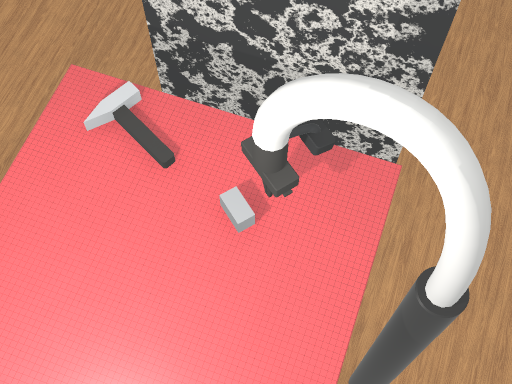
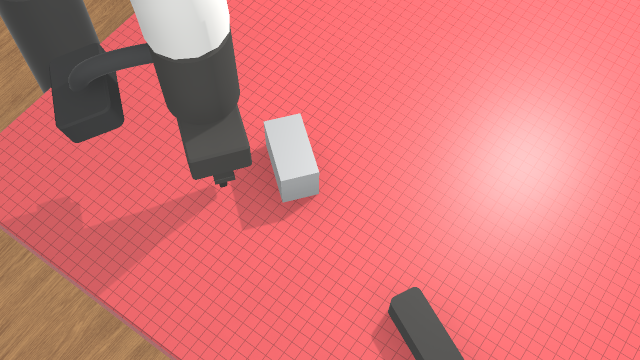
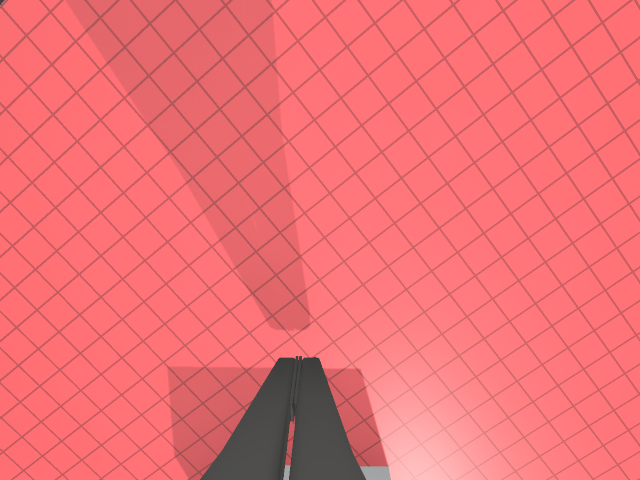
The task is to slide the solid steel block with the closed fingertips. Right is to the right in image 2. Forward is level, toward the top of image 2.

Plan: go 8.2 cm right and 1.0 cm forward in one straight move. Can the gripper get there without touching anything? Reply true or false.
false
